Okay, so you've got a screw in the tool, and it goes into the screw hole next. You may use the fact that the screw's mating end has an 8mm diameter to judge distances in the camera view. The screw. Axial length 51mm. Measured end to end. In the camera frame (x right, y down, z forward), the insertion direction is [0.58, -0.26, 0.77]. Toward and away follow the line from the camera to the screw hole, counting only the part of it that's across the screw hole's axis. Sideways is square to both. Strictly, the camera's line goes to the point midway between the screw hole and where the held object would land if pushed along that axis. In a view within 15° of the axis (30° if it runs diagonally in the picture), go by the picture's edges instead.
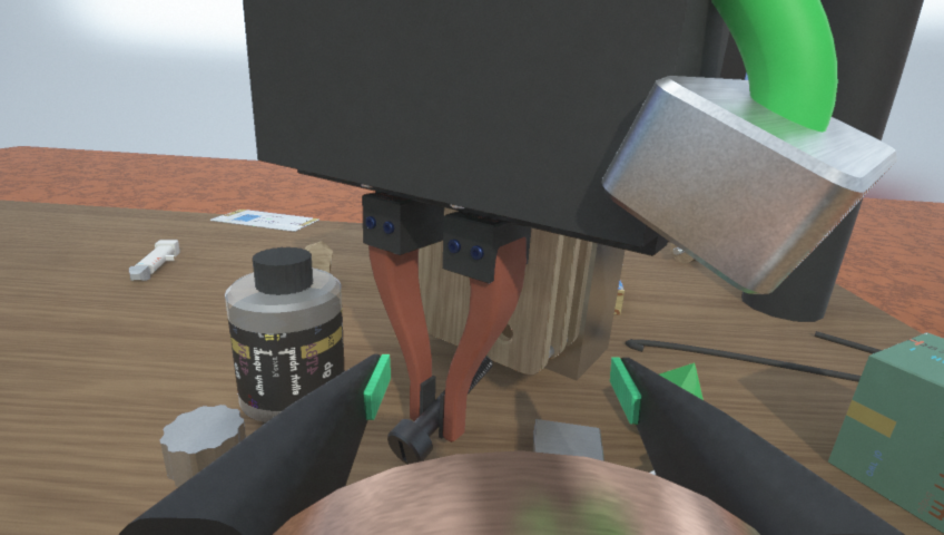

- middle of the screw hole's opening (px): [502, 332]
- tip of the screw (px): [485, 360]
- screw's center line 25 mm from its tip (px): [448, 400]
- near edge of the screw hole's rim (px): [508, 328]
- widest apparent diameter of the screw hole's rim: 21 px
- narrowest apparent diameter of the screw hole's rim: 16 px
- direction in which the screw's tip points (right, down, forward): [0.57, -0.48, 0.67]
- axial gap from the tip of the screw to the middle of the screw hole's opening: 12.9 mm
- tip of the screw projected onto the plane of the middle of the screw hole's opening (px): [501, 348]
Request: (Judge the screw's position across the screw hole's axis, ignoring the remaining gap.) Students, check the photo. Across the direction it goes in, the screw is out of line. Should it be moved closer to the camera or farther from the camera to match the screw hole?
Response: Closer
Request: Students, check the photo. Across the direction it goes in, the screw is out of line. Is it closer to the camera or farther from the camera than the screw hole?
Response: Farther
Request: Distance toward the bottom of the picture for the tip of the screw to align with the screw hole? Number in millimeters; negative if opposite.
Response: -5.5
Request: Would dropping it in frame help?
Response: No
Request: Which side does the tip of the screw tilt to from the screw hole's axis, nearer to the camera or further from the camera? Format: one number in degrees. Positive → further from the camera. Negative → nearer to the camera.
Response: -10
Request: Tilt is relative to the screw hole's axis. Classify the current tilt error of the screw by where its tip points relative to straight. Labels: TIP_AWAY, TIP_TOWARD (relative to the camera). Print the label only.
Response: TIP_TOWARD
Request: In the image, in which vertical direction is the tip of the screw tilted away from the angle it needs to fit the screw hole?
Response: Up
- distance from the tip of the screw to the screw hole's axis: 7.7 mm
